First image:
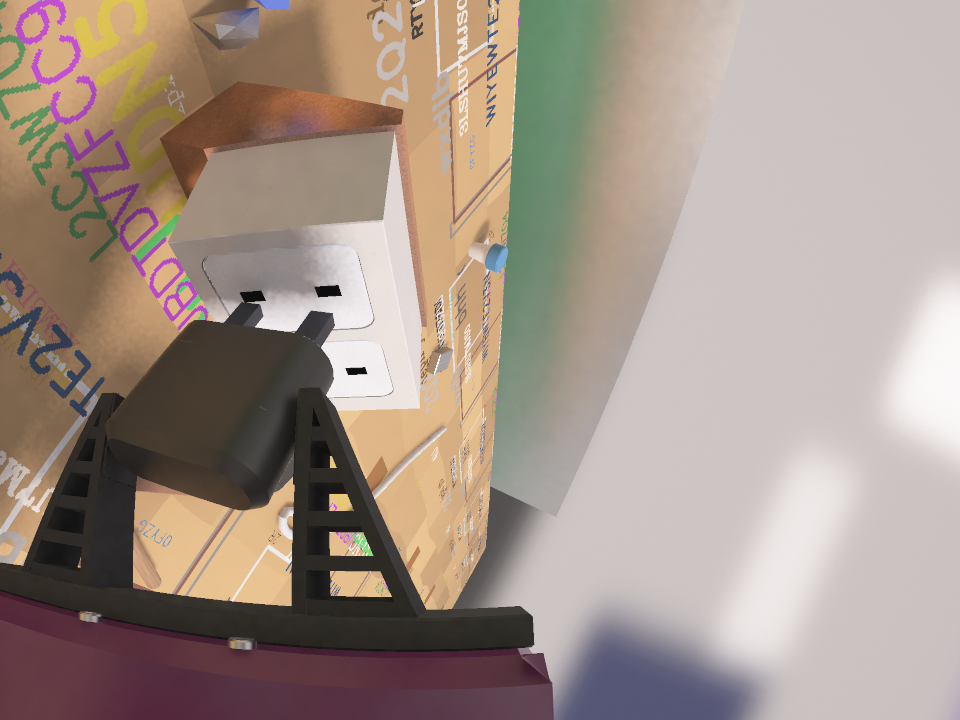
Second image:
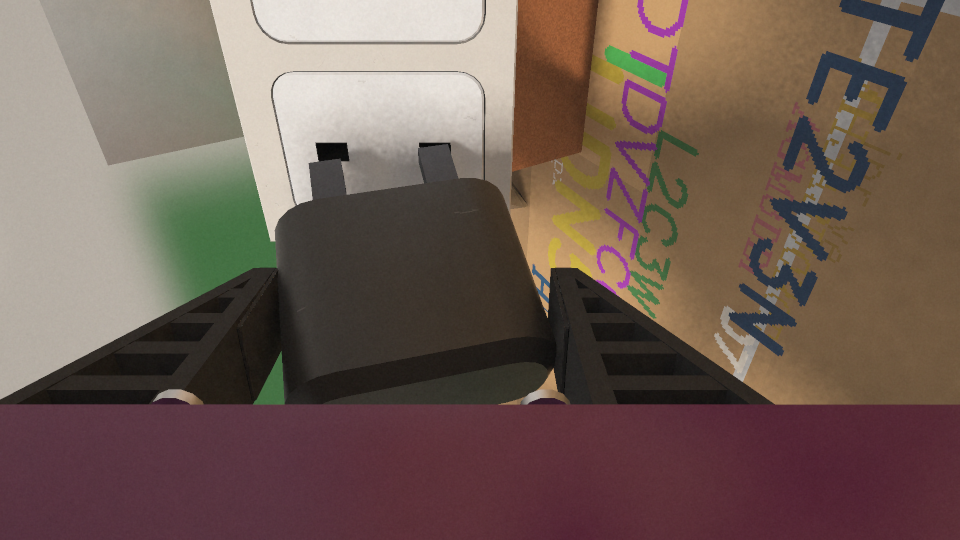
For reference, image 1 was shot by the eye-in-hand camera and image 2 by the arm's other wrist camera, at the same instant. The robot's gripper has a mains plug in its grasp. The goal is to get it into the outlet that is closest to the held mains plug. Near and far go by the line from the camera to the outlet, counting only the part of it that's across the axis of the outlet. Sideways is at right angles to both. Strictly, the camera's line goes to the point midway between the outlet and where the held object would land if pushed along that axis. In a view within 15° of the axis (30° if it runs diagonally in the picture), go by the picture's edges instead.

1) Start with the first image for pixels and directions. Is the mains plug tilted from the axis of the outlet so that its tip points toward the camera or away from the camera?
away

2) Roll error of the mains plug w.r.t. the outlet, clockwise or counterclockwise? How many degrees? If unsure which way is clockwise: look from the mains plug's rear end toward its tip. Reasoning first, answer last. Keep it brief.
Across its tip, its midline runs from (244, 306) to (334, 318)
Matched to the outlet, that would run from (244, 306) to (334, 318)
So it's rolled about 0°
Answer: 0°

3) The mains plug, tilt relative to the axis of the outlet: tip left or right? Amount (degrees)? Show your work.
Tip at (287, 312)
50 mm back along its center line: (185, 455)
If it were straight, that would be at (256, 493)
The difference has a component of 73.7 px left
At about 4.56 px/mm, that's 73.7 / 4.56 = 16.2 mm
Its rear end leans asin(16.2 / 50) = 19° that way, so its tip points right
Answer: right, 19°

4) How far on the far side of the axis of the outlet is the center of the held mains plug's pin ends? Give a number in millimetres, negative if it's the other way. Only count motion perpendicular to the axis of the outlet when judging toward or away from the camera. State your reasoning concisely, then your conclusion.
The first image: tip at (287, 312), outlet at (289, 293)
The second image: tip at (380, 159), outlet at (383, 152)
Let g be the gap along the axis, d the offset away from the first image's camera, and s the offset to the right in the first image
s ≈ 0.5 mm
In the first image it looks 4.9 mm out along the axis: 0.78 g + 0.63 d = 4.9
In the second image it looks 1.6 mm out along the axis: 0.46 g - 0.88 d - 0.08 s = 1.6
Solving: g = 5.5 mm, d = 1.0 mm
Answer: 1.0
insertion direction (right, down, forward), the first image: [-0.04, -0.84, 0.55]
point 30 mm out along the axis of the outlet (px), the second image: (362, 229)
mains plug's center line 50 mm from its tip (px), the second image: (424, 370)
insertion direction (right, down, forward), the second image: [0.00, -0.62, 0.79]
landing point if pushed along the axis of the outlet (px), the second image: (383, 147)
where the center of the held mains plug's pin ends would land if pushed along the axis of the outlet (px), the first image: (290, 296)

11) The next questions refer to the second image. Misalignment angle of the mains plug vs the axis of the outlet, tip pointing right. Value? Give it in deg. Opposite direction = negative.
-18

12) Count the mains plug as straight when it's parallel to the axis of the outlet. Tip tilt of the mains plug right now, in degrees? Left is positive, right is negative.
+18°
